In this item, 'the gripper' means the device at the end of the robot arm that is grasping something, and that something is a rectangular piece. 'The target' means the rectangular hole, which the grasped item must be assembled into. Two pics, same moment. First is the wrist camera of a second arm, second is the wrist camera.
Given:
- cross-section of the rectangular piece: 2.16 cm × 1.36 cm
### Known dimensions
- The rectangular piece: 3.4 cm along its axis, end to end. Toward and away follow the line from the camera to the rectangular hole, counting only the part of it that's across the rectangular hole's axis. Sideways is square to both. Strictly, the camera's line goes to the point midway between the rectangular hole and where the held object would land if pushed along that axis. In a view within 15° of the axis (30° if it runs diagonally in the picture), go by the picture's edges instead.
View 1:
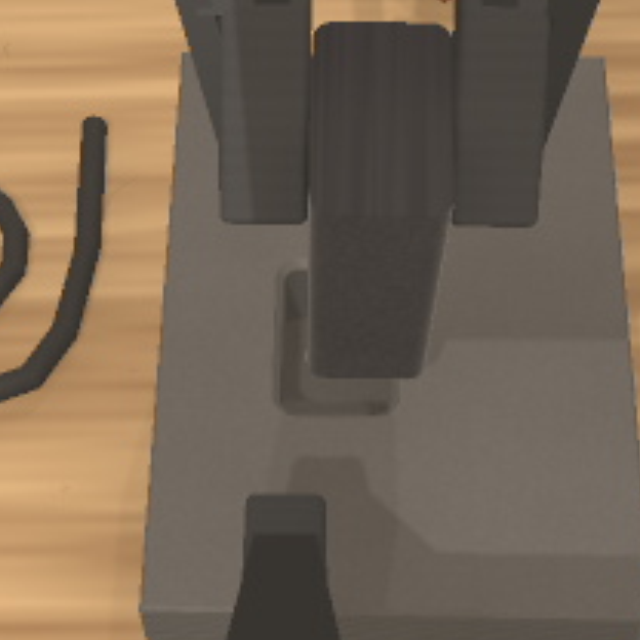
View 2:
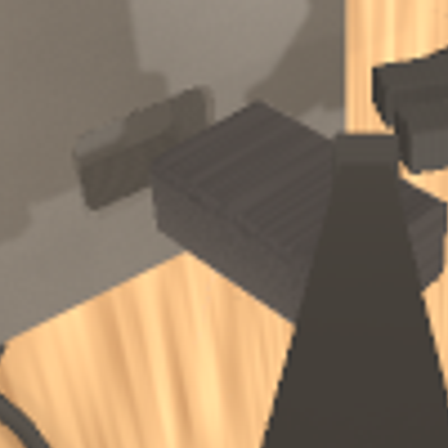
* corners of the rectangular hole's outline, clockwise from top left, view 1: [284, 264], [391, 265], [392, 410], [279, 408]
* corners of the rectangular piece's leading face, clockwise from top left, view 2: [147, 161], [266, 94], [271, 171], [158, 239]
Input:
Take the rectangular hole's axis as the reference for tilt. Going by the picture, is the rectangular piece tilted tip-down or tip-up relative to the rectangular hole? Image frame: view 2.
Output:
tip-down
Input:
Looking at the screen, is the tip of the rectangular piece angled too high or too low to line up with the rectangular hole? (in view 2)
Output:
Too low
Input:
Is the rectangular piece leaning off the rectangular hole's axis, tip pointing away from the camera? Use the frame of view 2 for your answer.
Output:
no
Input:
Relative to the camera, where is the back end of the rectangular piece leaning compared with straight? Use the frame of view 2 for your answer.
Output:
Away from the camera
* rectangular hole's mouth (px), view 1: [336, 335]
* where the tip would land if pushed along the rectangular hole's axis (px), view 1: [362, 355]
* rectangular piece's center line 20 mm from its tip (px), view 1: [374, 197]
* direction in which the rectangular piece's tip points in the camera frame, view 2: [-0.73, -0.44, 0.53]
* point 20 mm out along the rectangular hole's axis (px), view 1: [340, 232]
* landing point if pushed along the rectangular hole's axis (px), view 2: [164, 126]
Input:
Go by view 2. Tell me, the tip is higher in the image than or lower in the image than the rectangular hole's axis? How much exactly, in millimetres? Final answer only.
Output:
4.3 mm higher
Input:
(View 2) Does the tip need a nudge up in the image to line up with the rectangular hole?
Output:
no
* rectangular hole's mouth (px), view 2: [149, 152]
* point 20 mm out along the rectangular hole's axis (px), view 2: [227, 219]
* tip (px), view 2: [213, 166]
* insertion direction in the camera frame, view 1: [0.02, 0.43, 0.90]
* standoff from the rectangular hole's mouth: 12.6 mm
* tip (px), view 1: [366, 294]
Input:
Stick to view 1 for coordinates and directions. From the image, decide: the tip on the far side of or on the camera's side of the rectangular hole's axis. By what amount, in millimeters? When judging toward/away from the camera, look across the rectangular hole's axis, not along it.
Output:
2.9 mm to the camera's side
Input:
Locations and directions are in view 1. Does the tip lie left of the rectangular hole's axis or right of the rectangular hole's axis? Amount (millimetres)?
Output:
3.3 mm right
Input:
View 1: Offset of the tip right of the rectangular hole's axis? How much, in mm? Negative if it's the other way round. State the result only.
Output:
3.3
